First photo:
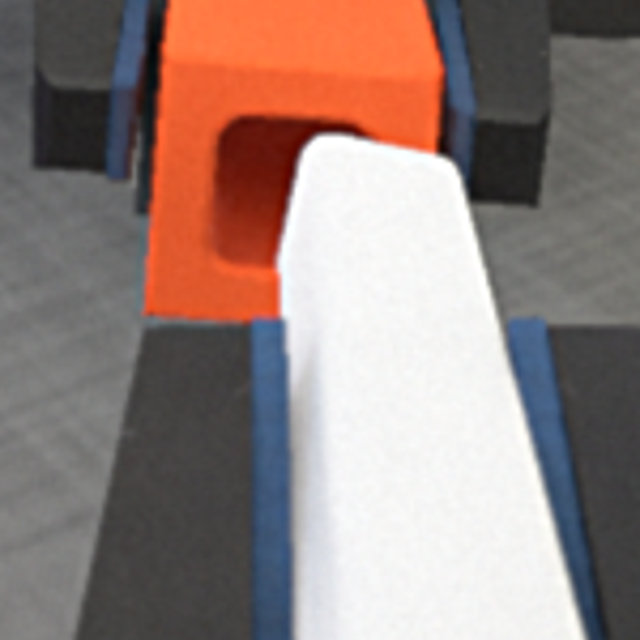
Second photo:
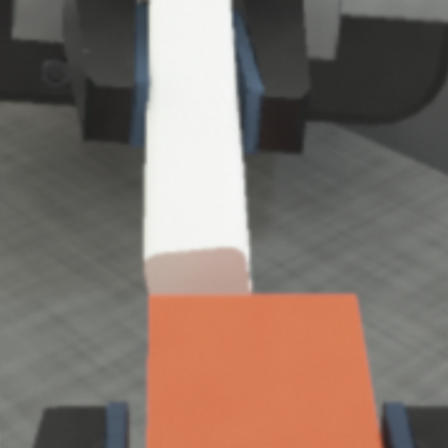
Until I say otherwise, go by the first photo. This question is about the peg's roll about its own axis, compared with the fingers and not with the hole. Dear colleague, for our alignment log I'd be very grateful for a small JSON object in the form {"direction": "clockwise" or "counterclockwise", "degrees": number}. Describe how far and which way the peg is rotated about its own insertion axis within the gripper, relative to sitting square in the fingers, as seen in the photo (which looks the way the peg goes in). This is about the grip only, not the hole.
{"direction": "clockwise", "degrees": 12}

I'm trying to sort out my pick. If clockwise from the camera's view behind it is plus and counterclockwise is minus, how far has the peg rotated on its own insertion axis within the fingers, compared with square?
12°

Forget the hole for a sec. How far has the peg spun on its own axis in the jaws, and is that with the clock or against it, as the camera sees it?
12 degrees with the clock

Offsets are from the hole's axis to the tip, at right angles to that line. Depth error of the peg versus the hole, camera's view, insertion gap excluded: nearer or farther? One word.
nearer

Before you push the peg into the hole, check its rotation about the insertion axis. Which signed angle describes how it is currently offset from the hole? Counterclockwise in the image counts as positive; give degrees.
-7°

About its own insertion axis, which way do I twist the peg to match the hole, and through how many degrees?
Counterclockwise, through 7 degrees.

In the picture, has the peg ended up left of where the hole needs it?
No

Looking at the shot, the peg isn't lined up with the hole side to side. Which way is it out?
Right
